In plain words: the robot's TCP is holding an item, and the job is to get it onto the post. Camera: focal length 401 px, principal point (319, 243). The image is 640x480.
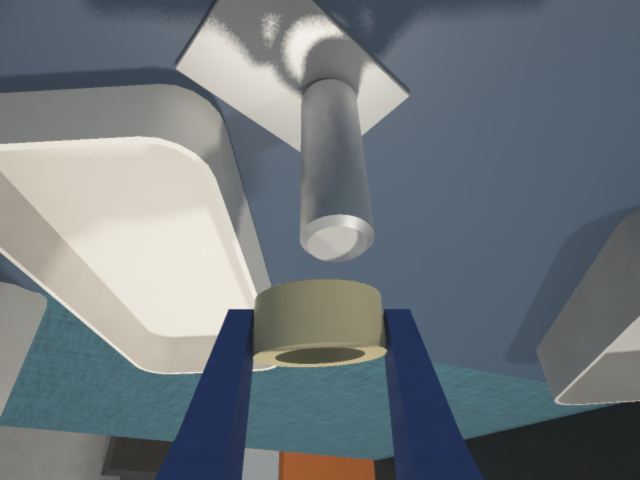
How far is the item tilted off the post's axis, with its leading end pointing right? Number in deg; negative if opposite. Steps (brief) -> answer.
Leading end at (317, 300)
10 mm back along its center line: (319, 342)
If it were straight, that would be at (318, 339)
The difference has a component of 0.9 px right
At about 4.45 px/mm, that's 0.9 / 4.45 = 0.2 mm
Its tail end leans asin(0.2 / 10) = 1° that way, so its leading end points left
Final answer: -1
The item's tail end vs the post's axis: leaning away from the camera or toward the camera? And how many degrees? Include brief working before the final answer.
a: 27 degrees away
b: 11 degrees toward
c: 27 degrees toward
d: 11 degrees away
Leading end at (317, 300)
10 mm back along its center line: (319, 342)
If it were straight, that would be at (318, 339)
The difference has a component of 3.5 px away from the camera
At about 1.8 px/mm, that's 3.5 / 1.8 = 1.9 mm
Its tail end leans asin(1.9 / 10) = 11° that way, so its leading end points toward the camera
Final answer: d
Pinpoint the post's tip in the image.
(337, 245)
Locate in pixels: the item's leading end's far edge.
(319, 316)
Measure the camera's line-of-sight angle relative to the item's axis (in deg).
73 degrees
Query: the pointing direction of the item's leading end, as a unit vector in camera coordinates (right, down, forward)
[-0.05, -0.90, 0.43]
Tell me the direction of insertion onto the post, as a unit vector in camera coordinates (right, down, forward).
[-0.02, -0.80, 0.60]
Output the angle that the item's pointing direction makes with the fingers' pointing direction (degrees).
20 degrees
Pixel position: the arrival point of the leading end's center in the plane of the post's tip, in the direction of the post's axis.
(316, 246)
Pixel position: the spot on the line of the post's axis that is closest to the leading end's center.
(340, 299)
